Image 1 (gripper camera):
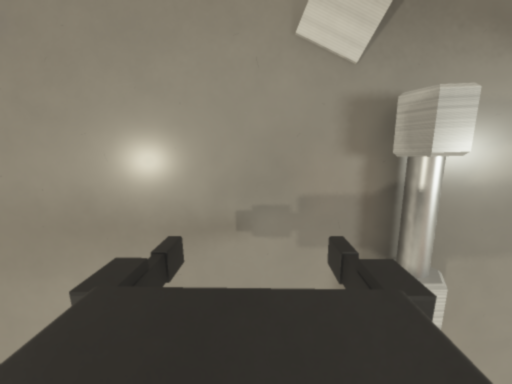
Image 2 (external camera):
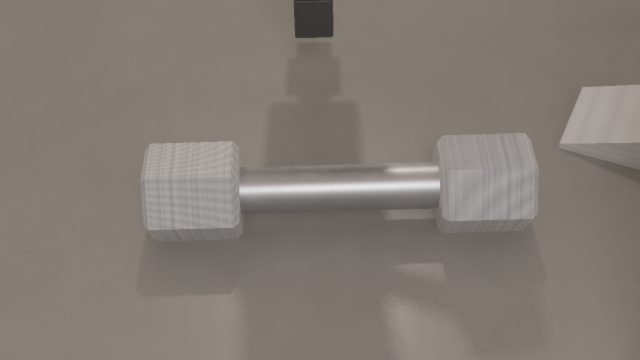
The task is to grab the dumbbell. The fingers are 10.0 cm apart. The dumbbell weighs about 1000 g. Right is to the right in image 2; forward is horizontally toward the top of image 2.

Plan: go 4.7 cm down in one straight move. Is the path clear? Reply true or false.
true
